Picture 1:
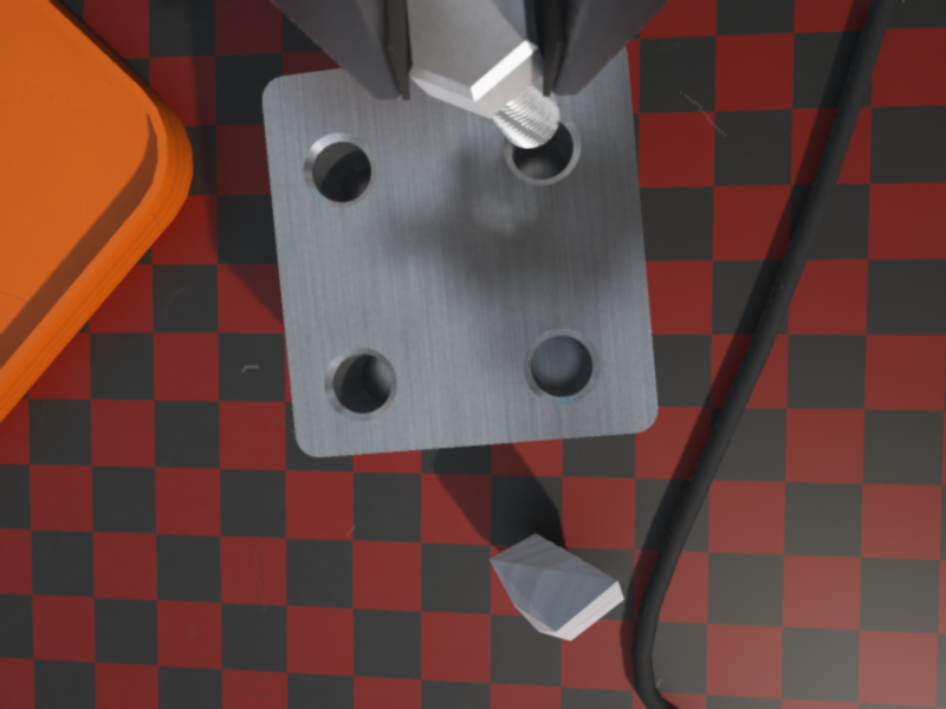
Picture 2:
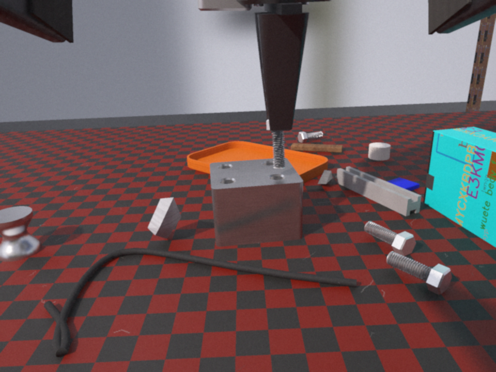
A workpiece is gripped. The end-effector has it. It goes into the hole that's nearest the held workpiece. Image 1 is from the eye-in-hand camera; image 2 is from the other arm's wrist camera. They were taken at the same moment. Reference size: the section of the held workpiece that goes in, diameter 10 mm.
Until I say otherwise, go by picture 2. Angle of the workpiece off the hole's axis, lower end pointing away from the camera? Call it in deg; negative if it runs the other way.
-11
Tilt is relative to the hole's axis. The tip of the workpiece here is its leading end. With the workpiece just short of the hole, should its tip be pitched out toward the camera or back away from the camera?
Back away from the camera
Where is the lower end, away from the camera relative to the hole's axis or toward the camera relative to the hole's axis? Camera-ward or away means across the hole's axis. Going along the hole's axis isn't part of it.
Away
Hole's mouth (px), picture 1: x=542, y=146
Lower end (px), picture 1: x=531, y=119
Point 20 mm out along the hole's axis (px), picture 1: x=543, y=109
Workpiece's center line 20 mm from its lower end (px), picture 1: x=503, y=77
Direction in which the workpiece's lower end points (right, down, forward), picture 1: [0.28, -0.04, 0.96]
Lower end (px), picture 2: x=279, y=167
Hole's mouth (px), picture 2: x=276, y=176
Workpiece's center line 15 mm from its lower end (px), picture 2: x=278, y=149
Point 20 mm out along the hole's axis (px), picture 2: x=276, y=153
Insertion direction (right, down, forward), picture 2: [0.04, 0.93, 0.36]
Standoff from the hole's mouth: 7 mm
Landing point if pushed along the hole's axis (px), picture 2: x=279, y=176
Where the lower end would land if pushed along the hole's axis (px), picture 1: x=531, y=131
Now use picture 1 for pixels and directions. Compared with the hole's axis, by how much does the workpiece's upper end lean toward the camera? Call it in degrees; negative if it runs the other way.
1
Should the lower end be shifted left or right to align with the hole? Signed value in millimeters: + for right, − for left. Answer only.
2
